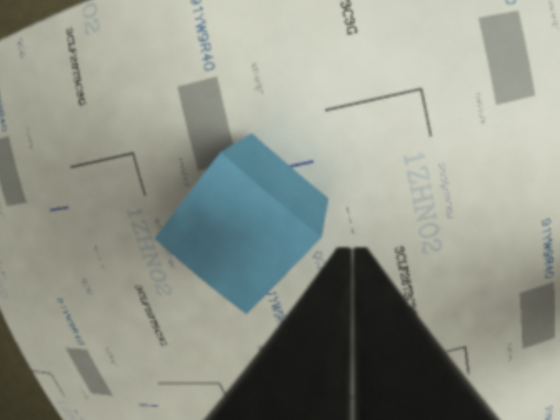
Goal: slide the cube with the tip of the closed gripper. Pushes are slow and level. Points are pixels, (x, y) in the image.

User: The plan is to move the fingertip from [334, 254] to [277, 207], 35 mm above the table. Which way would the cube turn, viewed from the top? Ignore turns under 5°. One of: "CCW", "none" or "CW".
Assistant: CCW
